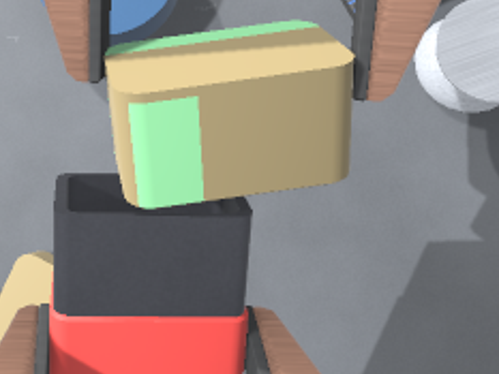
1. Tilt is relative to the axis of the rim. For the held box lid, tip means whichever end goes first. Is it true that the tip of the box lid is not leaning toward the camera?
Yes
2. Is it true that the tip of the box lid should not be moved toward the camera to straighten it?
No
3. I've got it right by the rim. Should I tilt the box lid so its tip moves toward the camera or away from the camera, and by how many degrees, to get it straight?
Tip toward the camera, 10°
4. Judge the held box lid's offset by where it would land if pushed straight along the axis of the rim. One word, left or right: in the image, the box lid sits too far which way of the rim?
right
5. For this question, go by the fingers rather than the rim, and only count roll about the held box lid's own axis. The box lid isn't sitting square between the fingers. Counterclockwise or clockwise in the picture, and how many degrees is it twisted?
Counterclockwise, 18°
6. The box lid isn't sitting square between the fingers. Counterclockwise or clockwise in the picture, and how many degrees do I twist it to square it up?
Clockwise, 18°
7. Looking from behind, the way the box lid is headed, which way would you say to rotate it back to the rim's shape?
Clockwise.
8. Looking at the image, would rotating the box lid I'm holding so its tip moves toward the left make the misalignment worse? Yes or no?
No
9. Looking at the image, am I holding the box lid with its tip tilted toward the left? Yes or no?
No
